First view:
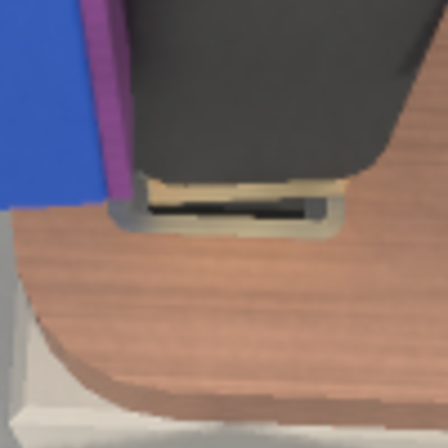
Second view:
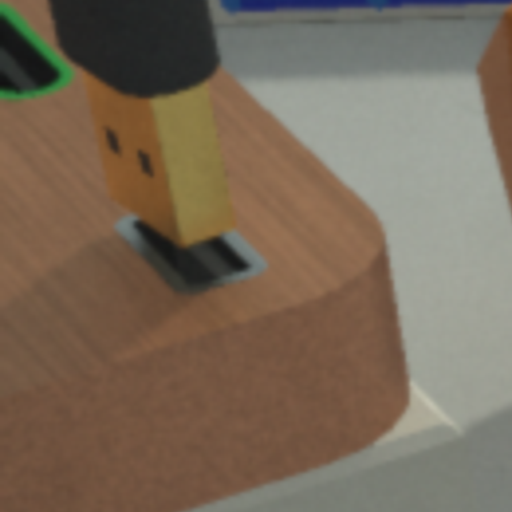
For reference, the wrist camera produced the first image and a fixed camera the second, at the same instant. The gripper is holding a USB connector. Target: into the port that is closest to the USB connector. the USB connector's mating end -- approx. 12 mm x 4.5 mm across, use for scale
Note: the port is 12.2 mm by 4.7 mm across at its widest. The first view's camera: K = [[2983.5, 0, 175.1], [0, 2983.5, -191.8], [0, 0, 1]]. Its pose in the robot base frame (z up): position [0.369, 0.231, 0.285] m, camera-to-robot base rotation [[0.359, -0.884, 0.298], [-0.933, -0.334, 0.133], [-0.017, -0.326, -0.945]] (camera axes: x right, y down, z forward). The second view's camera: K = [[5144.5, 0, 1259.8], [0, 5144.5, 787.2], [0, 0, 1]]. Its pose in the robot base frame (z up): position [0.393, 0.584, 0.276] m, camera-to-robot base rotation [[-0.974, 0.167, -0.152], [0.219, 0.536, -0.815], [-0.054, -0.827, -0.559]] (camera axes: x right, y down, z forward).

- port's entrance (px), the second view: [190, 246]
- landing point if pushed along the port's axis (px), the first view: [244, 171]
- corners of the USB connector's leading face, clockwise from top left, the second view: [108, 199], [164, 179], [239, 230], [182, 250]
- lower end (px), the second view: [173, 214]
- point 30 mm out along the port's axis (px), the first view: [226, 57]
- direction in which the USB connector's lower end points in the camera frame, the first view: [-0.03, 0.33, 0.94]
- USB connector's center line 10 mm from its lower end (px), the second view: [145, 86]

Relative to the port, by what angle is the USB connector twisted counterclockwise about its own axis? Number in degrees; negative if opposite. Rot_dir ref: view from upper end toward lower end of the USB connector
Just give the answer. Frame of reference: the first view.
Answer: +5

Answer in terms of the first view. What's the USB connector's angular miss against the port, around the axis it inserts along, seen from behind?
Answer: 5 degrees counterclockwise
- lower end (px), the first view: [244, 163]
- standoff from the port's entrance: 2.3 mm
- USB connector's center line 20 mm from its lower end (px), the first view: [263, 83]

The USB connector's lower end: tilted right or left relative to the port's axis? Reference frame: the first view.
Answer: left

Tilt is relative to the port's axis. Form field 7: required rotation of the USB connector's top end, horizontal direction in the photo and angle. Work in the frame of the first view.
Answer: Left, 3°
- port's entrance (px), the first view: [227, 179]
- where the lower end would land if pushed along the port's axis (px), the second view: [178, 242]

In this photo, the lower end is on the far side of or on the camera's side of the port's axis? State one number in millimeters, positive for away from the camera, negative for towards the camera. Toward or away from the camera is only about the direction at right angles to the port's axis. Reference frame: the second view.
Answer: +0.9
